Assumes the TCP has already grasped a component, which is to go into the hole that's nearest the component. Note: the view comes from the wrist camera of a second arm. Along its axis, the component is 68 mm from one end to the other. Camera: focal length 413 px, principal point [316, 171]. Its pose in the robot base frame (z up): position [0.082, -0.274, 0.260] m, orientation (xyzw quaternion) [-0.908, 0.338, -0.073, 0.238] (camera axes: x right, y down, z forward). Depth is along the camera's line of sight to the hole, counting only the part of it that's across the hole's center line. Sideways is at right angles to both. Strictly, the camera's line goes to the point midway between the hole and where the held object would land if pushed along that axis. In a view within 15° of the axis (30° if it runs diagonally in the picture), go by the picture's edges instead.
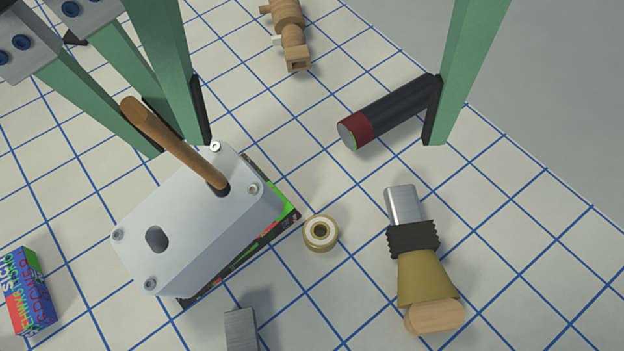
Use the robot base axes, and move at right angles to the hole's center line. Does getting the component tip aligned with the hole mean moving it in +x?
no
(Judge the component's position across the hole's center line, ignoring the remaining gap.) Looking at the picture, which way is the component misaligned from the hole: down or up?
Up
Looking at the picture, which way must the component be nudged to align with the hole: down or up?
Down
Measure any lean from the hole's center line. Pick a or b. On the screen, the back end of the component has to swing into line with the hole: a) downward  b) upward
a
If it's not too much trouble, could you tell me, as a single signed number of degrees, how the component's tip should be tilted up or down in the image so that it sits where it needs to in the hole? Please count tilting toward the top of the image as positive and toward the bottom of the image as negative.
+2°
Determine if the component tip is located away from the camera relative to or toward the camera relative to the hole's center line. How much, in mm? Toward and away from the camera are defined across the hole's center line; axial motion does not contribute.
2.3 mm away
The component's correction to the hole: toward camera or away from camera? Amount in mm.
Toward camera, 2.3 mm.
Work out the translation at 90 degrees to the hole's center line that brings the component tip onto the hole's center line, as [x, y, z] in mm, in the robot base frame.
[-0.9, -2.6, -0.2]
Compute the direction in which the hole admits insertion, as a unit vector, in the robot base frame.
[0.24, 0.00, -0.97]
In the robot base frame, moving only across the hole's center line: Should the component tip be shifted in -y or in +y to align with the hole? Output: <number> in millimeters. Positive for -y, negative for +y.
2.6
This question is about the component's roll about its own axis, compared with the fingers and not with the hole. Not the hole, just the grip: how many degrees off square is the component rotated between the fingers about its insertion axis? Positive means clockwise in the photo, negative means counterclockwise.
-13°
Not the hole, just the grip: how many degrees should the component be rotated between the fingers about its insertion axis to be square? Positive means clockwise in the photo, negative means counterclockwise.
13°
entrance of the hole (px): [218, 183]
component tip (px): [216, 178]
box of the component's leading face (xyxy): [206, 167, 226, 189]
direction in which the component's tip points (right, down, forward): [0.19, 0.36, 0.91]
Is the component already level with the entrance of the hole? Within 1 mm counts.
yes
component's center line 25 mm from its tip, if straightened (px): [191, 160]
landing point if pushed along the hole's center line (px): [216, 178]
